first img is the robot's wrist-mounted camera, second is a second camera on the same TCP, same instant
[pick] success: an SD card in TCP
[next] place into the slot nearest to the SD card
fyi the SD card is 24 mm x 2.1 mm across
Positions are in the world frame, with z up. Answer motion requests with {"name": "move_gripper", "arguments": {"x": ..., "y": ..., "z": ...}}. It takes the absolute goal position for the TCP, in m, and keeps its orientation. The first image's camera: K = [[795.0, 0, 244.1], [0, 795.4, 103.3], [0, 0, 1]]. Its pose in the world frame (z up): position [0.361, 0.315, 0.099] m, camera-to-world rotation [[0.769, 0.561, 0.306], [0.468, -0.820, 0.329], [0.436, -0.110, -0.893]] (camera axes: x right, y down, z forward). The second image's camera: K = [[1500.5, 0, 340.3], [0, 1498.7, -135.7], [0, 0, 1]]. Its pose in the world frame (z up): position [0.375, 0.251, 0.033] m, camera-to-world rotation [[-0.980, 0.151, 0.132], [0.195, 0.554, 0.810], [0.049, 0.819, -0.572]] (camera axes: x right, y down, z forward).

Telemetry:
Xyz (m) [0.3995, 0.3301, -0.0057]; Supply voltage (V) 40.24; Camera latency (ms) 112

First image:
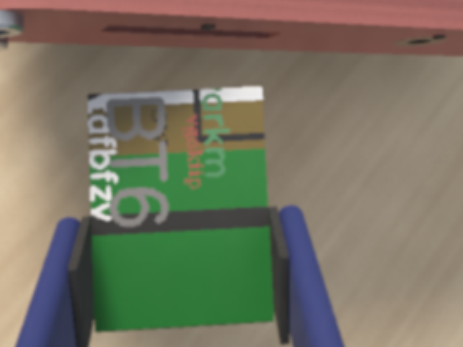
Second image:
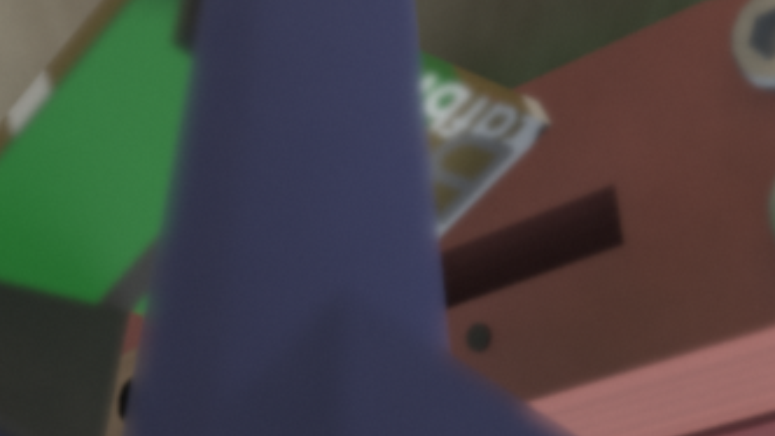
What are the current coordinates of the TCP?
[0.3995, 0.3301, -0.0057]
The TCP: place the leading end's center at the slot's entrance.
{"name": "move_gripper", "arguments": {"x": 0.3975, "y": 0.3390, "z": -0.0061}}
